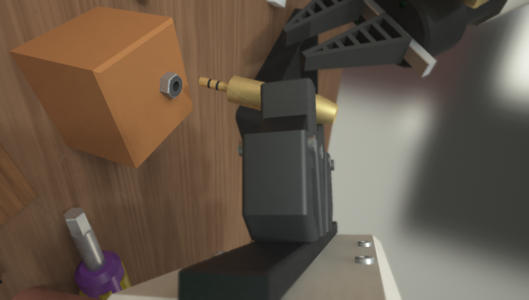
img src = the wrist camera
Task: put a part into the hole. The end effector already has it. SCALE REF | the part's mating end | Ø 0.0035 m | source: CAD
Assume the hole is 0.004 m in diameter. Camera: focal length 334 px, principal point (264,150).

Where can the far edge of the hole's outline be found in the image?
(178,87)
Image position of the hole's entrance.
(175,86)
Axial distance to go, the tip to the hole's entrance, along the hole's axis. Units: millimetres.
8.4 mm
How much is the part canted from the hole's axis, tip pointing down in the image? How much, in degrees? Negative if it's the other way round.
-1
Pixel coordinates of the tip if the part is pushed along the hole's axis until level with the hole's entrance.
(181,77)
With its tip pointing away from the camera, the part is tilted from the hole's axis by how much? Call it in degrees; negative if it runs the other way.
-3
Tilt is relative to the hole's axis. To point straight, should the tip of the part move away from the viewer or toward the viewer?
away
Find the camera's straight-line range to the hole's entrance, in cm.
13.5 cm
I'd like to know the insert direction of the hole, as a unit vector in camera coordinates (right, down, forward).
[-0.92, -0.25, 0.31]
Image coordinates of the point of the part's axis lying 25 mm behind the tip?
(260,95)
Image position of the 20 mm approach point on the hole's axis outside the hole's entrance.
(221,96)
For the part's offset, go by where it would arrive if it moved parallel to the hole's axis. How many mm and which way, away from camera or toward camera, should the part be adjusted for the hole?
2.4 mm toward the camera.
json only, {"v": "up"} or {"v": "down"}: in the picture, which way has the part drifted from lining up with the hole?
{"v": "up"}
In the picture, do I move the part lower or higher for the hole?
Move it lower in the picture.
